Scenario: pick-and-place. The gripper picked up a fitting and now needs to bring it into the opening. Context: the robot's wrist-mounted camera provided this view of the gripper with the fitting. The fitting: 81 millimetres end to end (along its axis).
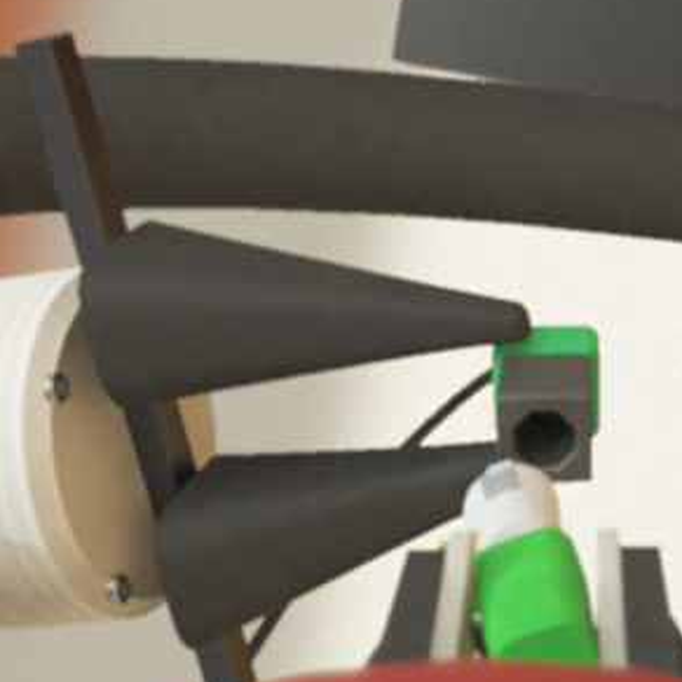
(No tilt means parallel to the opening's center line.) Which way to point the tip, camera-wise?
Toward the camera.
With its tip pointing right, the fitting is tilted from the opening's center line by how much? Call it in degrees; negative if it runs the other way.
-4
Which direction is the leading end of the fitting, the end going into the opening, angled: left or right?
left
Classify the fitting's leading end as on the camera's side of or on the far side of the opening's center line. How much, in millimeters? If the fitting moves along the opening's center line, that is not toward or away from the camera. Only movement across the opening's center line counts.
Far side, 5.4 mm
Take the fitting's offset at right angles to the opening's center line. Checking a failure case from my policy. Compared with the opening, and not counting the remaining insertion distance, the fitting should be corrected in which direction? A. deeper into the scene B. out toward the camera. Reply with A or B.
B
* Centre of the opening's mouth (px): [544, 440]
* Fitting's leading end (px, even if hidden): [507, 488]
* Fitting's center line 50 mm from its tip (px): [528, 579]
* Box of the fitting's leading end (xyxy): [480, 462, 534, 515]
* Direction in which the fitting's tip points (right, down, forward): [-0.09, -0.03, 1.00]
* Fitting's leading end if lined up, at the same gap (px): [543, 456]
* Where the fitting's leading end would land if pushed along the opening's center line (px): [509, 472]
